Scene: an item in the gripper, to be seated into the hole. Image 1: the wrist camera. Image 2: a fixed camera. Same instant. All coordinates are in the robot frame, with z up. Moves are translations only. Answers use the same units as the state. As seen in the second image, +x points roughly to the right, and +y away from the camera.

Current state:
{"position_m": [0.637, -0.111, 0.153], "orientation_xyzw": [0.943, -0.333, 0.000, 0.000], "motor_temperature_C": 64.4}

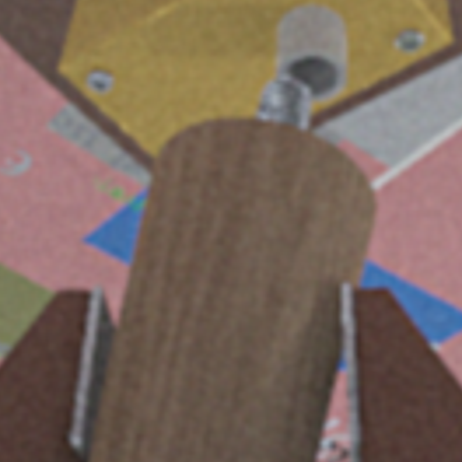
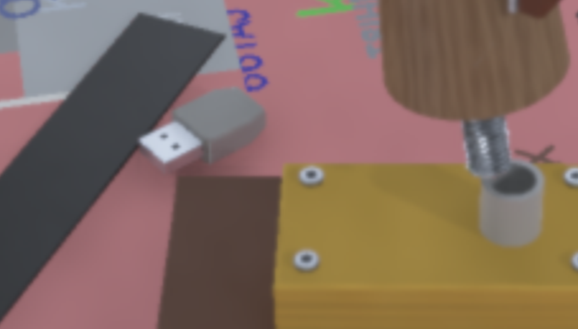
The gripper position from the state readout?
[0.637, -0.111, 0.153]
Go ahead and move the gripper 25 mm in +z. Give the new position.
[0.637, -0.111, 0.178]
